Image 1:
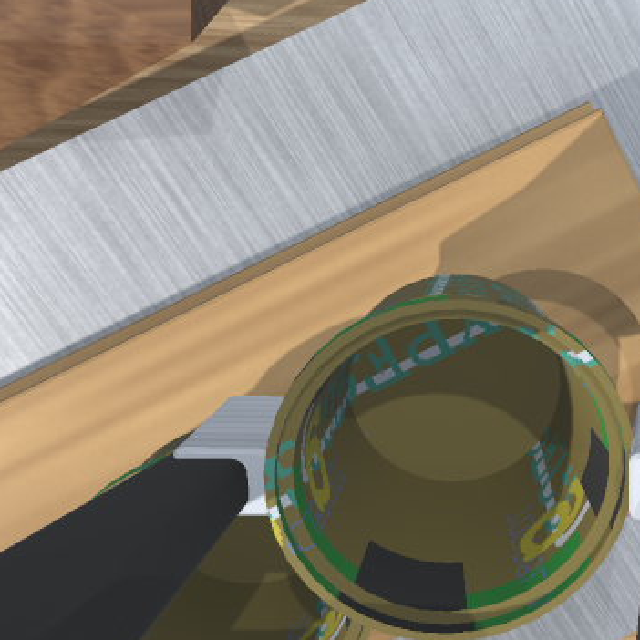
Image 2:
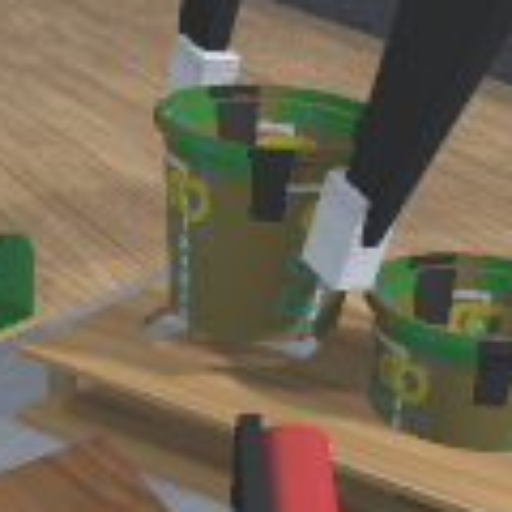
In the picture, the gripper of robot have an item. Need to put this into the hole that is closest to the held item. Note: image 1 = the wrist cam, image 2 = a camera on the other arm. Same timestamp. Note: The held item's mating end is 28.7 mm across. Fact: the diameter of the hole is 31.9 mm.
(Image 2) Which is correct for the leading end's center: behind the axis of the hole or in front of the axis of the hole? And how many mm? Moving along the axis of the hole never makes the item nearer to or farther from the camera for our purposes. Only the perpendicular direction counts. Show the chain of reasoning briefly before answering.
Image 2: leading end at (254, 306), hole at (231, 330)
Image 1: leading end at (456, 381), hole at (541, 379)
Let g be the gap along the axis, d the offset away from image 2's camera, and s the offset to the right in image 2
s ≈ 3.7 mm
In image 2 it looks 4.3 mm out along the axis: 0.92 g + 0.38 d = 4.3
In image 1 it looks -10.5 mm across the axis (right is positive): 0.67 d - 0.74 s = -10.5
Solving: g = 9.5 mm, d = -11.6 mm
So: 11.6 mm in front

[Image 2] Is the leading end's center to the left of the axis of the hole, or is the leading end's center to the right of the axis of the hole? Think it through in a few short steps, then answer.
Leading end at (254, 306), hole at (231, 330)
Gap along the axis ≈ 9.4 mm
Pushed straight in, it lands at (249, 358)
Its miss has a component of 21.1 px to the right
Scale that way ≈ 5.71 px/mm
Offset = 21.1 / 5.71 = 3.7 mm
So: right

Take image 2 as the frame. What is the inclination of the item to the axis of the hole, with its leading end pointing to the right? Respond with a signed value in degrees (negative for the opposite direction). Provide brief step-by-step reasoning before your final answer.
Leading end at (254, 306)
30 mm back along its center line: (274, 127)
If it were straight, that would be at (271, 126)
The difference has a component of 2.3 px to the right
At about 6.42 px/mm, that's 2.3 / 6.42 = 0.4 mm
Its tail end leans asin(0.4 / 30) = 1° that way, so its leading end points to the left
So: -1

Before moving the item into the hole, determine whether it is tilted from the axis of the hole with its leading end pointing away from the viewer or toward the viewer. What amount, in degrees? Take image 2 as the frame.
1° away
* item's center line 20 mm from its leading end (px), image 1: (455, 435)
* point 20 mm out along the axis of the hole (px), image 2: (240, 222)
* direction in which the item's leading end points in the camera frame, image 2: [-0.06, 0.85, 0.53]
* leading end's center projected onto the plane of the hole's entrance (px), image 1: (455, 360)

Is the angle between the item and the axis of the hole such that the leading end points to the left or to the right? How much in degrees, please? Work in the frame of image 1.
1° right

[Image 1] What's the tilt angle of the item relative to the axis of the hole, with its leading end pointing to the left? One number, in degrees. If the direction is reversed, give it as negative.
-1
